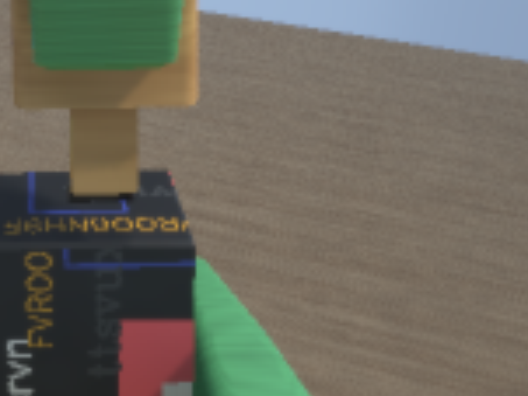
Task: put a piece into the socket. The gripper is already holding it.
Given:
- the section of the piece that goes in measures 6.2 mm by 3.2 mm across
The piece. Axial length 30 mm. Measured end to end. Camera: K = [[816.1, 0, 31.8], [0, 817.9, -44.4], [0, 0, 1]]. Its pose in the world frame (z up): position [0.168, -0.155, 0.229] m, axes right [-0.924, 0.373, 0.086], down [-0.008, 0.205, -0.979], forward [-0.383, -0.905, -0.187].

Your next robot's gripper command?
Shift the piece 10.1 mm away from the camera. Then push it straight in.

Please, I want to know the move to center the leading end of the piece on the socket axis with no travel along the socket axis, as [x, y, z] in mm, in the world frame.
[-4.2, -9.2, 0.1]

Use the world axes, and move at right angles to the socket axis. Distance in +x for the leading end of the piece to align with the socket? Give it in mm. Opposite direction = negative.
-4.2

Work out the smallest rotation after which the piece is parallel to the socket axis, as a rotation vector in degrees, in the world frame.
[0, 0, 0]

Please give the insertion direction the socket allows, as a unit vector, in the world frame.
[-0.11, 0.03, -0.99]

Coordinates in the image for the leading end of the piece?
[103, 186]

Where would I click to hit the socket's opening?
[99, 192]

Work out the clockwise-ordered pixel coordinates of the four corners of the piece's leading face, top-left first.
[70, 179], [133, 178], [137, 193], [71, 194]

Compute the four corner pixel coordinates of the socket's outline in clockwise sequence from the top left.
[67, 184], [129, 183], [134, 201], [68, 202]

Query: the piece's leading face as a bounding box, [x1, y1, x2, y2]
[70, 178, 137, 194]

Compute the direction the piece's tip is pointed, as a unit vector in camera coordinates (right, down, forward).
[0.02, 0.98, 0.20]

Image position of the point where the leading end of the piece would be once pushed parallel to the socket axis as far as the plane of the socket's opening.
[103, 242]

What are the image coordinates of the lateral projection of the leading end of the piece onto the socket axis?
[99, 142]
